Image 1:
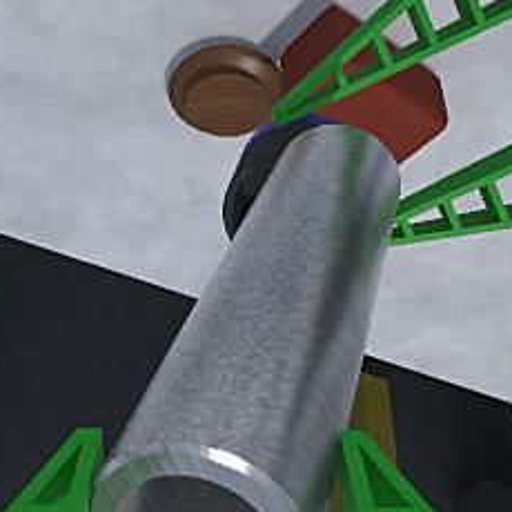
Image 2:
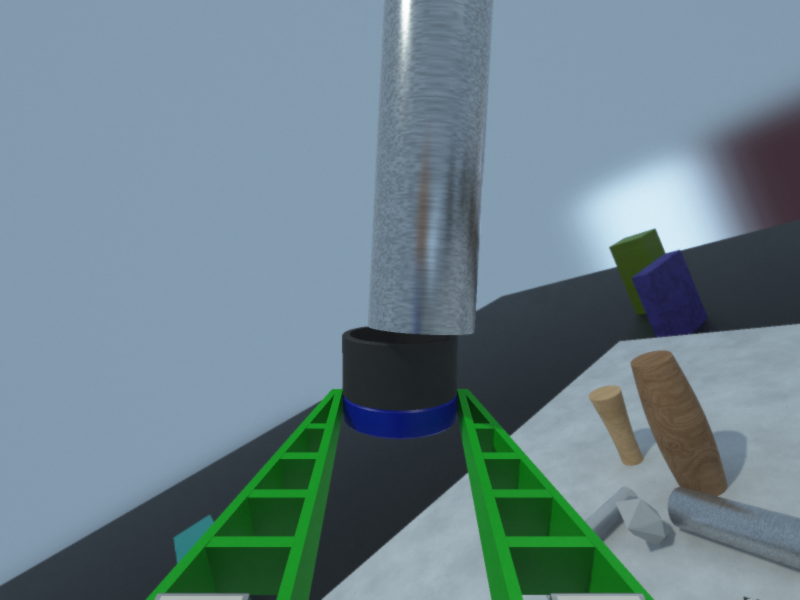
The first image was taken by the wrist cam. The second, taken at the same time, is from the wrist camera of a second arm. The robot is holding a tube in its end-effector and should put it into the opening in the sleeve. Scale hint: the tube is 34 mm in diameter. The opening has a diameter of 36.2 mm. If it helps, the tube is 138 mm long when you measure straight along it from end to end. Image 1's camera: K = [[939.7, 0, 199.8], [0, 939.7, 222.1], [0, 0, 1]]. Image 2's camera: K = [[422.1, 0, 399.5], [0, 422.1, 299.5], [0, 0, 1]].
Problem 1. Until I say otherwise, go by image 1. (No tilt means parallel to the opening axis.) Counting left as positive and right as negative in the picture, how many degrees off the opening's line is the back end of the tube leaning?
4.6°
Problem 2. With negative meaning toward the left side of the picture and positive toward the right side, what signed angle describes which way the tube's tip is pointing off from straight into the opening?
+4.6°
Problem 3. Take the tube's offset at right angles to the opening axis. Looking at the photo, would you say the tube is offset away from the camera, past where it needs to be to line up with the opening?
No
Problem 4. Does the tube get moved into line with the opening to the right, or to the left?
left
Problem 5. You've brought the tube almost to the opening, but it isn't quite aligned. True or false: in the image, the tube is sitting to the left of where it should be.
False
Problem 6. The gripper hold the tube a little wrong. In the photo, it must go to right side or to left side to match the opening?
Left side
